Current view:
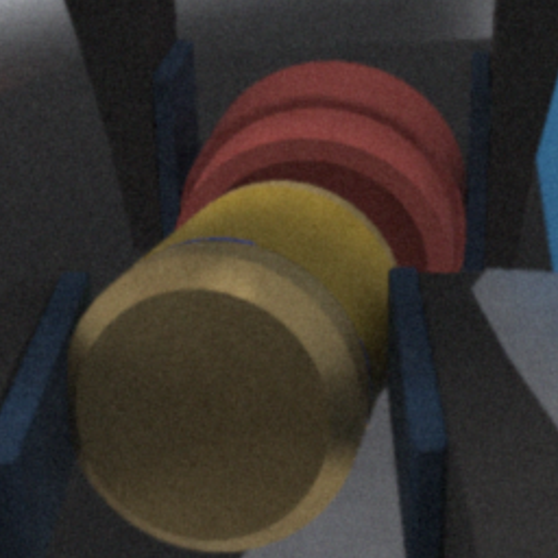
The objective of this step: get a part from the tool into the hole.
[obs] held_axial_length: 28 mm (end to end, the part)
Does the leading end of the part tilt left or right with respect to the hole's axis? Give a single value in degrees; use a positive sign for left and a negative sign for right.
-7

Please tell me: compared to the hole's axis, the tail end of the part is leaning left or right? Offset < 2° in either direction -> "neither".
left

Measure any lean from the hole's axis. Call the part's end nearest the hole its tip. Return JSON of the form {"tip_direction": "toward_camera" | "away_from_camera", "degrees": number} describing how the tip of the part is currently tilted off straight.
{"tip_direction": "away_from_camera", "degrees": 9}

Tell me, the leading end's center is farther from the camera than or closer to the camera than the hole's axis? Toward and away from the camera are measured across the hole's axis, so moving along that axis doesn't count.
closer

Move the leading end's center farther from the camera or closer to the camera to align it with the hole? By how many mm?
6.1 mm farther

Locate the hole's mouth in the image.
[310, 270]

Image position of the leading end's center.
[288, 293]

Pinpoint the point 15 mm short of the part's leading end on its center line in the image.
[248, 349]

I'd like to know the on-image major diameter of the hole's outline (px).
236

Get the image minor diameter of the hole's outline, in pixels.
211

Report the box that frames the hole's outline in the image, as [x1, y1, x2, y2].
[194, 160, 428, 373]

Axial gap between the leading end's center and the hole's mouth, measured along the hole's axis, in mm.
17.0 mm

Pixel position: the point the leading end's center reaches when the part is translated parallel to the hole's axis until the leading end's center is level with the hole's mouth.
[311, 219]
